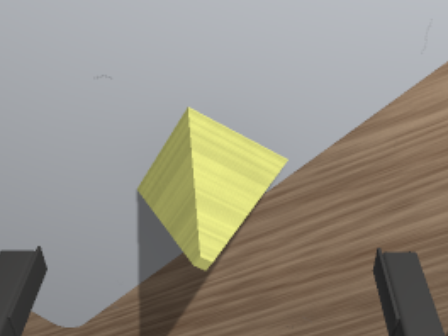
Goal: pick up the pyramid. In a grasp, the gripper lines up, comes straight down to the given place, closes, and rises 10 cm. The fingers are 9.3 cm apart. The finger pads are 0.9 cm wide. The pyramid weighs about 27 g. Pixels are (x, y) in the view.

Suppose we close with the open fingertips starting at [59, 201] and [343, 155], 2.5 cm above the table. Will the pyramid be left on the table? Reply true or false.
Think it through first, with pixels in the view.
Way in: clear.
The fingers overlap it by 0.5 cm from their tips.
They meet a corner or a slope.
That's too steep for friction to hold.
Answer: true
